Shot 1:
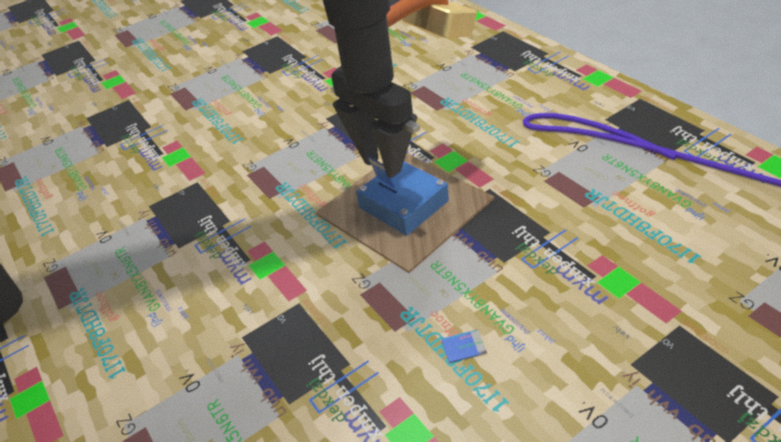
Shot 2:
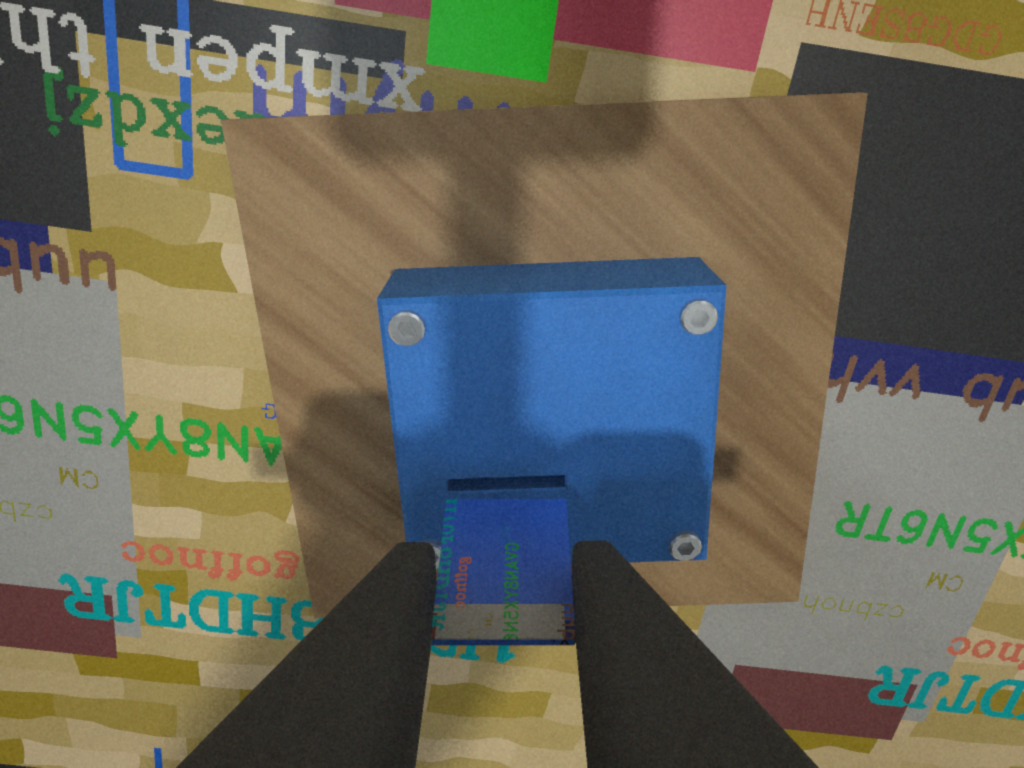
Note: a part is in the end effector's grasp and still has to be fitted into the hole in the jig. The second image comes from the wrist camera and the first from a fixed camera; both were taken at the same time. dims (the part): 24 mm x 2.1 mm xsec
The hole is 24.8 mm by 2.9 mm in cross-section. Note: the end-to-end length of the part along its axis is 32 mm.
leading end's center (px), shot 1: (386, 182)
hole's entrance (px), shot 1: (387, 187)
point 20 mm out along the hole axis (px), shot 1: (384, 172)
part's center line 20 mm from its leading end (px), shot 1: (380, 169)
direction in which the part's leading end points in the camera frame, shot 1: [0.28, 0.56, 0.78]
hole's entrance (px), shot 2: (506, 484)
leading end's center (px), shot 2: (506, 501)
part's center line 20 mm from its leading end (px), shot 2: (504, 583)
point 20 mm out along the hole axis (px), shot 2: (505, 540)
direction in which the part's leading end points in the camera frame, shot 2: [0.00, -0.60, 0.80]
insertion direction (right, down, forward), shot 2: [0.00, -0.39, 0.92]
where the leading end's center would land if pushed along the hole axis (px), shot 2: (506, 484)
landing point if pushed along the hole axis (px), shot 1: (387, 187)
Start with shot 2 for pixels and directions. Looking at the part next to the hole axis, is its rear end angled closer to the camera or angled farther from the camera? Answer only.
farther
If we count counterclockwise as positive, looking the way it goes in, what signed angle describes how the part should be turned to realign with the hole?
2°
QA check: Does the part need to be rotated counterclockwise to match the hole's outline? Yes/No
Yes
